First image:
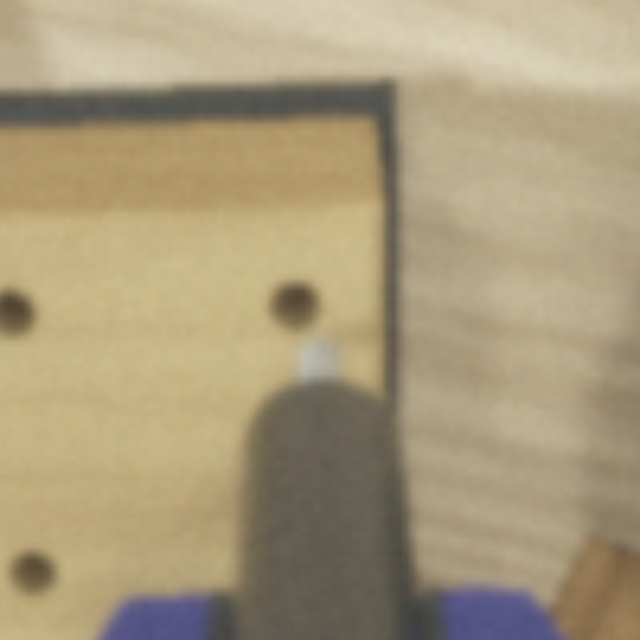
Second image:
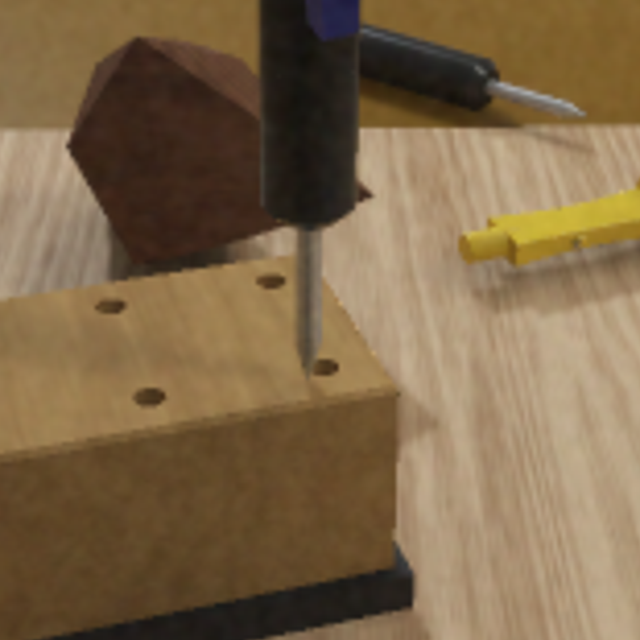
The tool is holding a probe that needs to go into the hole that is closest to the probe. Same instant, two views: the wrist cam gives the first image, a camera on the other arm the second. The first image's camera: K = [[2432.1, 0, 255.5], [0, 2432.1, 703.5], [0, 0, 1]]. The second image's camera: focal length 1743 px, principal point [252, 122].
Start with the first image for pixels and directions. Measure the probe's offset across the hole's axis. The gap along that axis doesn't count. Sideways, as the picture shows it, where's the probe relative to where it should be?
Too far right

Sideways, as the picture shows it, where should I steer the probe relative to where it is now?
Further left

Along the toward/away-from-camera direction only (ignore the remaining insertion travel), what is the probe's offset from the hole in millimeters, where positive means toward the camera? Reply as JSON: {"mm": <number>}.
{"mm": -3}

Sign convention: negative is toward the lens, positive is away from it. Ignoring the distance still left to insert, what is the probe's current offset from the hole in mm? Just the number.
3
